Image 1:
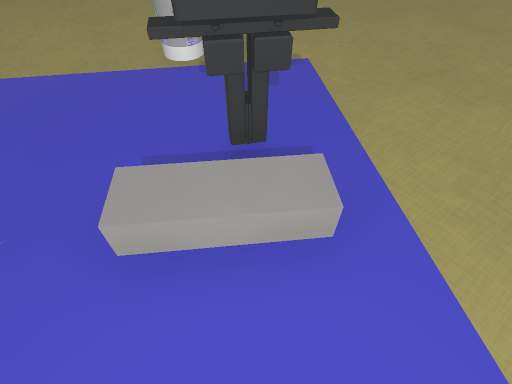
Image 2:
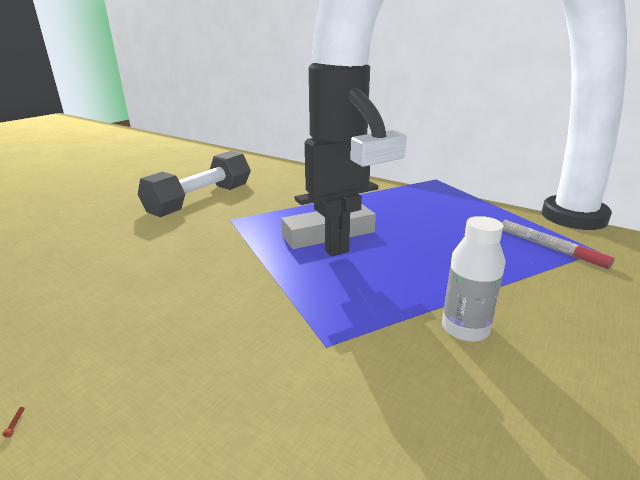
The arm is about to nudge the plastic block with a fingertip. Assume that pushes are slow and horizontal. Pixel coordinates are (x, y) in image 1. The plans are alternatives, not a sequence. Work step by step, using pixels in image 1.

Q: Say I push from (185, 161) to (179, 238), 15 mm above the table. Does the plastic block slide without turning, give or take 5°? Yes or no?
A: Center of mass: (224, 202)
Looking along the push, its line passes 25 mm right of the center of mass.
Pushing on the right turns it counterclockwise.
Answer: No

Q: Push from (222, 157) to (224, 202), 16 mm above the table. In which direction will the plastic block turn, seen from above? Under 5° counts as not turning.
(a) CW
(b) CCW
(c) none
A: Center of mass: (224, 202)
The line of the push goes through the center of mass.
That leaves almost no lever to turn it.
Answer: c

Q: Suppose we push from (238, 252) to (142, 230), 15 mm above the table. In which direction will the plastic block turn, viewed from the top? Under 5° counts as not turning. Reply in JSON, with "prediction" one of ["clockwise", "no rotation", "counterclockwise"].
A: Center of mass: (224, 202)
Looking along the push, its line passes 31 mm left of the center of mass.
Pushing on the left turns it clockwise.
Answer: {"prediction": "clockwise"}

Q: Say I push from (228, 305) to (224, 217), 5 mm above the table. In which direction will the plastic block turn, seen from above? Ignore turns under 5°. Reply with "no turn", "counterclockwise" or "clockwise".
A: Center of mass: (224, 202)
Looking along the push, its line passes 1 mm left of the center of mass.
That leaves almost no lever to turn it.
Answer: no turn

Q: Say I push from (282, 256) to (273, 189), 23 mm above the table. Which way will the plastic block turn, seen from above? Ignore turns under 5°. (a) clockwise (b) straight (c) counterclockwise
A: Center of mass: (224, 202)
Looking along the push, its line passes 29 mm right of the center of mass.
Pushing on the right turns it counterclockwise.
Answer: c

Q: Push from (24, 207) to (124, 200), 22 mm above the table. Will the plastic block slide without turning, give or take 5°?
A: Center of mass: (224, 202)
The line of the push goes through the center of mass.
That leaves almost no lever to turn it.
Answer: Yes.
